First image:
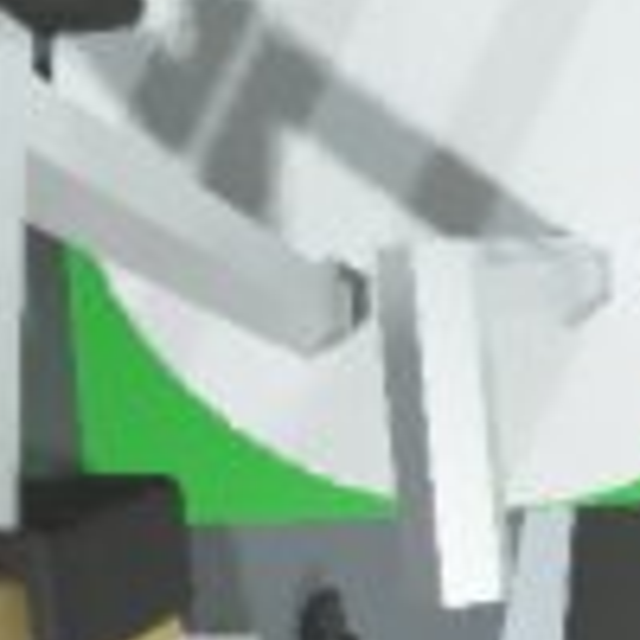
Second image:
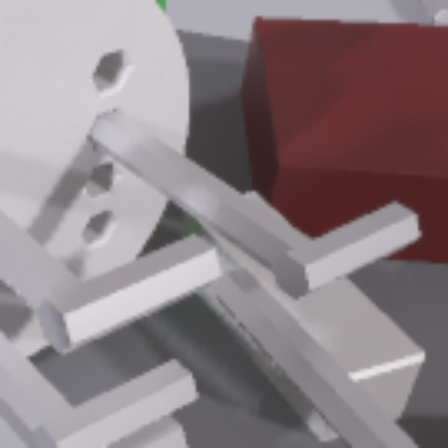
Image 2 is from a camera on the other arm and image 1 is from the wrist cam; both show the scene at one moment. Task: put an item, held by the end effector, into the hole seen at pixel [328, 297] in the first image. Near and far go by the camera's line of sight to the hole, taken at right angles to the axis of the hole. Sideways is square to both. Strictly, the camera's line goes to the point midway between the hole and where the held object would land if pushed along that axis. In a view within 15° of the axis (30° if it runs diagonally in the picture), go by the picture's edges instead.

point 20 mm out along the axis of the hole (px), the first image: (271, 304)
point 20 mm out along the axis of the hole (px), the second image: (151, 272)
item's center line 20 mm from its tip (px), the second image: (285, 343)
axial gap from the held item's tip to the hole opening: 42.5 mm
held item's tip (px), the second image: (230, 283)
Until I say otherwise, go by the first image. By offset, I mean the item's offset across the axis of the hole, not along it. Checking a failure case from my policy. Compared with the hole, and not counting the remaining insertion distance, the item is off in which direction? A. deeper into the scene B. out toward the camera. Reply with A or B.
B
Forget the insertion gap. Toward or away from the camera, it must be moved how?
Away from the camera
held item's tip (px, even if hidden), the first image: (311, 313)
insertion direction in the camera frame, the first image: [0.15, 0.08, 0.99]
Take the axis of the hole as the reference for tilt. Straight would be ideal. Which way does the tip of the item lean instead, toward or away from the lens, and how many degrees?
Away from the lens, 2°
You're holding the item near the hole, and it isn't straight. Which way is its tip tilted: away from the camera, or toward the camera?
away
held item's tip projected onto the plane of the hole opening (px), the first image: (427, 296)
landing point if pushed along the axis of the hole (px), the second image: (105, 188)
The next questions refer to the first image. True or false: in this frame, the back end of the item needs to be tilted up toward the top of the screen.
False
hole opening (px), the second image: (99, 229)
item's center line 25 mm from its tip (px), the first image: (219, 261)
